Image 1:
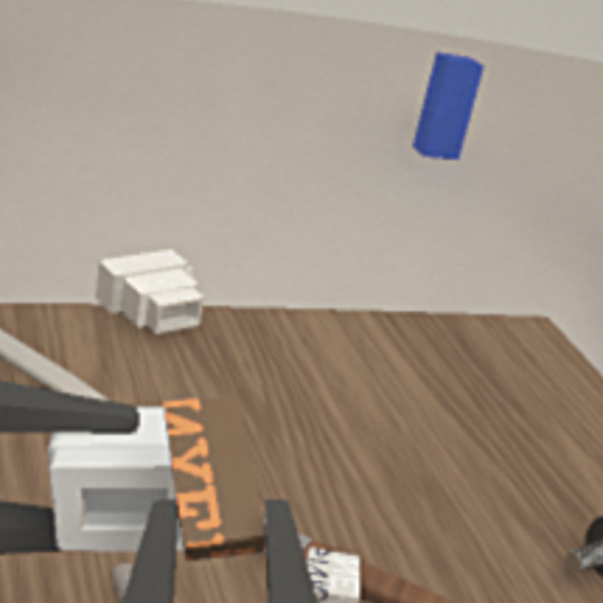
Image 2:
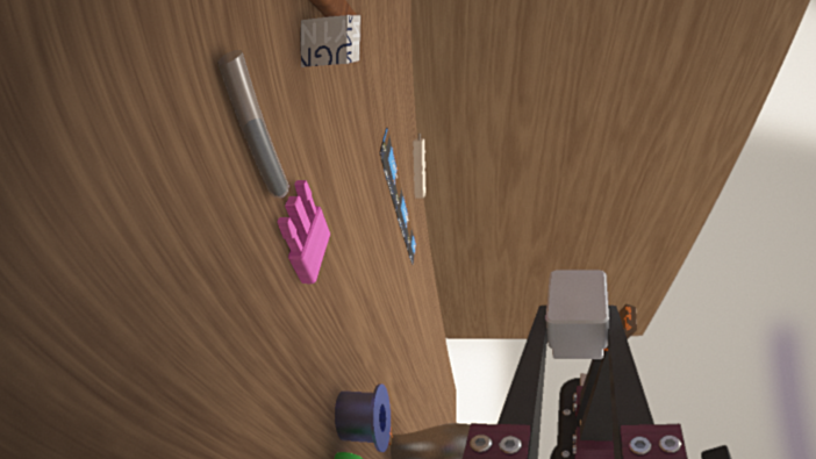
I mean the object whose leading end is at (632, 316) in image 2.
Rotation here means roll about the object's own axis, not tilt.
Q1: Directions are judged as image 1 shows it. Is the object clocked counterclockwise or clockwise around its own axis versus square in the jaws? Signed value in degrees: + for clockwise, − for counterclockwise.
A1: +1.7

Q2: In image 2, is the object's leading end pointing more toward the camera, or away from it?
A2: Toward

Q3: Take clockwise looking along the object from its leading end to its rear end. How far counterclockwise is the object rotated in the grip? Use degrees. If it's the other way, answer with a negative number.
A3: +1.7
